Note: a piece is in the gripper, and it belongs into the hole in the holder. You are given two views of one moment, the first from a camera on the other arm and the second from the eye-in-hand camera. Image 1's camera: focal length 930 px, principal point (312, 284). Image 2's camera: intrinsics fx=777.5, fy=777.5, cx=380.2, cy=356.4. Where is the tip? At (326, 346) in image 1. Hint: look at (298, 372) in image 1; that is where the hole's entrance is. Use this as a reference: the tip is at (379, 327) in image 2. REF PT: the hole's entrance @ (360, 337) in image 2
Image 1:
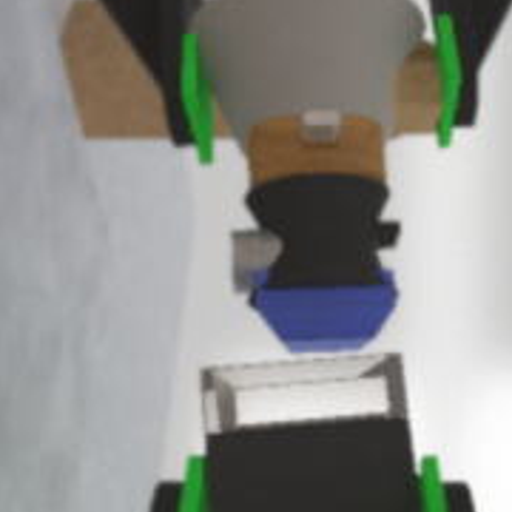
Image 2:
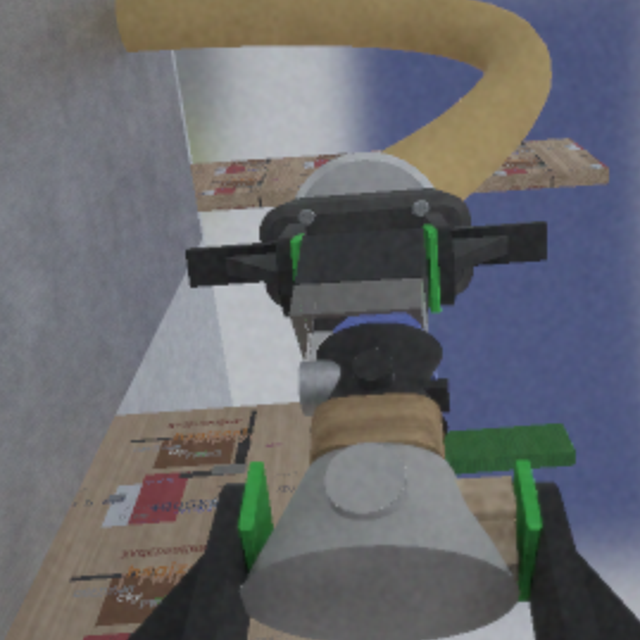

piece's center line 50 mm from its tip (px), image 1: (309, 78)
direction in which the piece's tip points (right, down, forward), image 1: [0.06, 0.94, -0.33]
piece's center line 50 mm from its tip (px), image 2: (378, 549)
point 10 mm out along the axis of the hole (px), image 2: (357, 372)
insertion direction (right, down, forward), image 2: [0.04, -0.77, 0.64]
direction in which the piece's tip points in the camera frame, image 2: [0.00, -0.75, 0.66]
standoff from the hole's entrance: 6.1 mm
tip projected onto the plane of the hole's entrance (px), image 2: (380, 305)
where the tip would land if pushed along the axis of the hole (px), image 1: (330, 383)
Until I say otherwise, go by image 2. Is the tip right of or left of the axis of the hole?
right
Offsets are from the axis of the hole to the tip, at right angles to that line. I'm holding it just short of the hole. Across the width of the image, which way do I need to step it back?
To the left.
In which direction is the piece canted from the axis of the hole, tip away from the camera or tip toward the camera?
away
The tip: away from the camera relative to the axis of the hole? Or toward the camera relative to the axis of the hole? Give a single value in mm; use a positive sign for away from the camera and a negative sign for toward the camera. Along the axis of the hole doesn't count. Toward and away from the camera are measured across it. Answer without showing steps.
-10.6
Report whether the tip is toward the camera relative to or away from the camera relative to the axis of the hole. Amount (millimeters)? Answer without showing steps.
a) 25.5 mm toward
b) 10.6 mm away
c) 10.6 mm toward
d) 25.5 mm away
c
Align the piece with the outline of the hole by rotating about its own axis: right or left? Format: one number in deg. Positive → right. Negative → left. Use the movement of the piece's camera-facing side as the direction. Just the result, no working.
-1
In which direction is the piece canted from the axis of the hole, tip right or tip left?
left
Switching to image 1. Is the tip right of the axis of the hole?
yes
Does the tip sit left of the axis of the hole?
no
